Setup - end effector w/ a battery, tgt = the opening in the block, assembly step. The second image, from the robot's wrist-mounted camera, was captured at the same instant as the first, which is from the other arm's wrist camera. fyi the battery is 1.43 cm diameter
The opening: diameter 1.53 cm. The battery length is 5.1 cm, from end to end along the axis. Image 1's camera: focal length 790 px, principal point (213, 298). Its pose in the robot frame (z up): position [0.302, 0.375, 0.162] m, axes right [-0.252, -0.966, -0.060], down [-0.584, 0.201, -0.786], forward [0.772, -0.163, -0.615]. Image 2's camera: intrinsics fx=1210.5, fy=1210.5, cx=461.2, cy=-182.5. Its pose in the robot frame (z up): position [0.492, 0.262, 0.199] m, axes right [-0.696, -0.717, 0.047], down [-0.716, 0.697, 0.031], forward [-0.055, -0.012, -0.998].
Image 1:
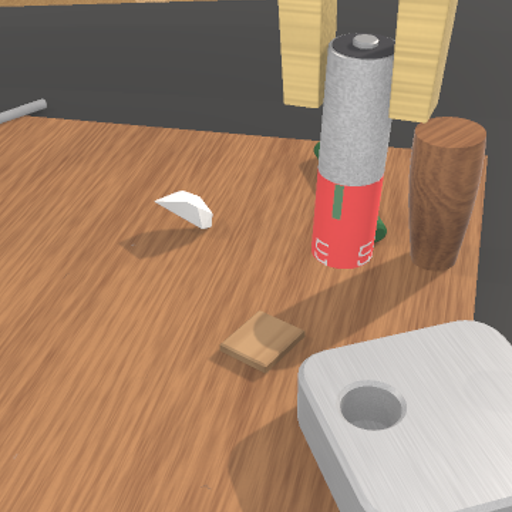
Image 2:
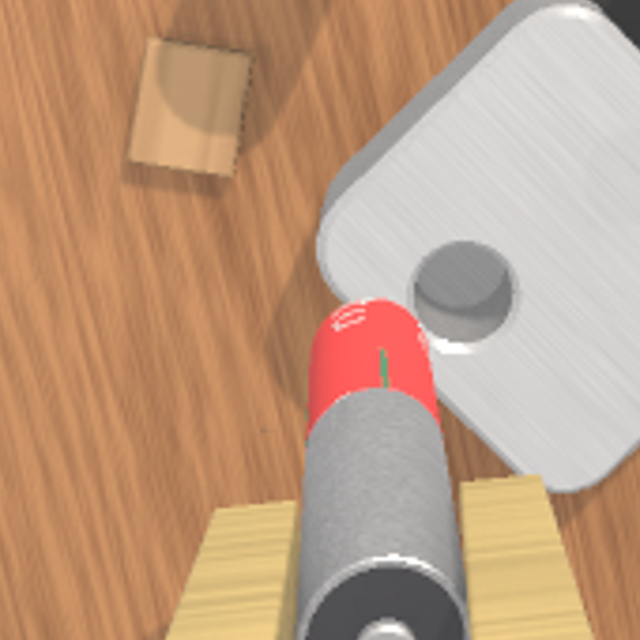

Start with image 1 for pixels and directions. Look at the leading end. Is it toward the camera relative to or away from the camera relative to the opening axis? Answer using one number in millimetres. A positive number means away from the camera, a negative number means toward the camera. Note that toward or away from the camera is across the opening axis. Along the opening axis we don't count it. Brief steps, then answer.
Image 1: leading end at (341, 252), opening at (371, 404)
Image 2: leading end at (369, 355), opening at (463, 297)
Let g be the gap along the axis, d the offset away from image 1's camera, and s the offset to the right in image 1
s ≈ -9.5 mm
In image 1 it looks 34.8 mm out along the axis: 0.7 g + 0.71 d + 0.02 s = 34.8
In image 2 it looks 5.0 mm out along the axis: 0.4 g - 0.9 d - 0.2 s = 5.0
Solving: g = 36.9 mm, d = 12.9 mm
Answer: 12.9
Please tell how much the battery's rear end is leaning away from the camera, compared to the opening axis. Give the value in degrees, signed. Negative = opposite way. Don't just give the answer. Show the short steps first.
If it were straight, the battery would be seen about 55° from end-on
It's seen about 55° from end-on
Its rear end leans 55 - 55 = 0°
Answer: 0
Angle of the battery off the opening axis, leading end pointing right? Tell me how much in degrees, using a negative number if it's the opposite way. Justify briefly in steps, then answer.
Leading end at (341, 252)
50 mm back along its center line: (365, 45)
If it were straight, that would be at (351, 43)
The difference has a component of 13.6 px right
At about 5.16 px/mm, that's 13.6 / 5.16 = 2.6 mm
Its rear end leans asin(2.6 / 50) = 3° that way, so its leading end points left
Answer: -3
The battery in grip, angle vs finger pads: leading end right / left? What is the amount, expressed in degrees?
3° left
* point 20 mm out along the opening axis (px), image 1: (376, 344)
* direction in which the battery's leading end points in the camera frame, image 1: [0.01, 0.77, 0.63]
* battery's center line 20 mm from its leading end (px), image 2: (374, 444)
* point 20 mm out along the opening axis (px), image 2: (470, 360)
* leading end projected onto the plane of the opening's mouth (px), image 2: (376, 240)
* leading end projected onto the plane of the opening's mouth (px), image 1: (335, 366)
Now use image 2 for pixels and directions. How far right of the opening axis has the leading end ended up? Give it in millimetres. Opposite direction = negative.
-12.9
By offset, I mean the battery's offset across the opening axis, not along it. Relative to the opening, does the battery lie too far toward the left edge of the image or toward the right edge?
It lies too far toward the left edge.
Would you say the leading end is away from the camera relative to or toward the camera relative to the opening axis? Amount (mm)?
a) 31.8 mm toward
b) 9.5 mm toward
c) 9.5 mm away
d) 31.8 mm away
b
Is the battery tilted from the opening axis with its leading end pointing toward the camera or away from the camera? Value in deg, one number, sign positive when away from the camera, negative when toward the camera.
0
